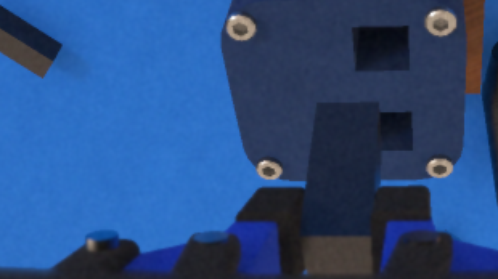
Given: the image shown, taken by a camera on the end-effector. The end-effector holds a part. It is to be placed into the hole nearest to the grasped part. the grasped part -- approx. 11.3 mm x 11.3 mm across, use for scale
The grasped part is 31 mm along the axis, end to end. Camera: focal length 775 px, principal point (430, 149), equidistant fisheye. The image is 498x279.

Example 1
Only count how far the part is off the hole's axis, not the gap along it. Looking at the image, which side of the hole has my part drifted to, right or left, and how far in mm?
Left, 5 mm
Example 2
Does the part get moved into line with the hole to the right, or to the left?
right
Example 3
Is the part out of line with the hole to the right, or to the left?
left
